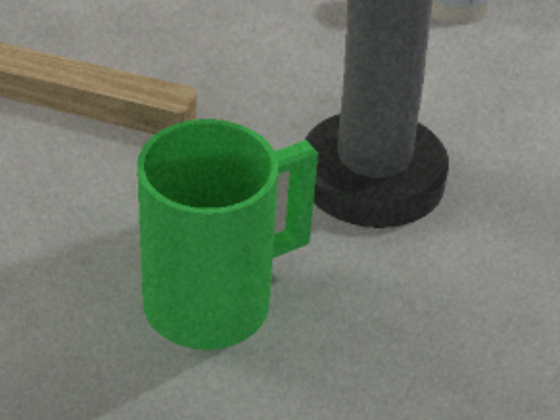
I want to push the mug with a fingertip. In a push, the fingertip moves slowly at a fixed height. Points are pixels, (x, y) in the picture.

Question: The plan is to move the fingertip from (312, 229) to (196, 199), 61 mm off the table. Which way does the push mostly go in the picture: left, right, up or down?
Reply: left

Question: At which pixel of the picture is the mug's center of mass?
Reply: (217, 239)

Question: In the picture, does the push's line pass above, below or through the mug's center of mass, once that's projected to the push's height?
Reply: Above it

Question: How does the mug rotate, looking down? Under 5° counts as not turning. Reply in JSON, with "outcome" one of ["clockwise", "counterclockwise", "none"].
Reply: {"outcome": "counterclockwise"}
